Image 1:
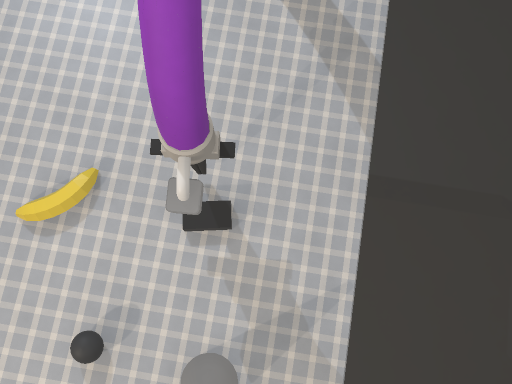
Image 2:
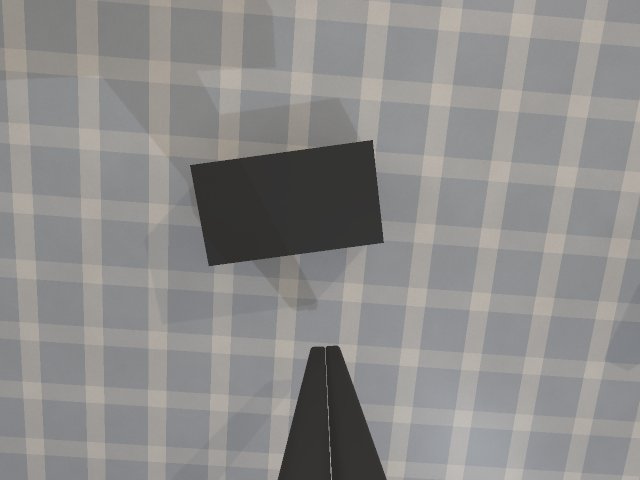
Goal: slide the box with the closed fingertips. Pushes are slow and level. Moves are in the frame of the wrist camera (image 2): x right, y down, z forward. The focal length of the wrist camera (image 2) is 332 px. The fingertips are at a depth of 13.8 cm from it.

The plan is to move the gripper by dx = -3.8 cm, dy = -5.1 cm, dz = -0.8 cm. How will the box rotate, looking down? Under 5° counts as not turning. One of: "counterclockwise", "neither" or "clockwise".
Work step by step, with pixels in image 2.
The push goes from (325, 350) to (229, 226).
In image 2, it goes mostly up.
The center of mass is at (290, 203).
The push's line passes left of the center of mass.
Pushing up, left of the center of mass, turns it clockwise.
Answer: clockwise

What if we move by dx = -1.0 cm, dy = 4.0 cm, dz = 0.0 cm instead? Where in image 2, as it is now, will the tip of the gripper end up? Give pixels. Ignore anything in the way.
(300, 446)
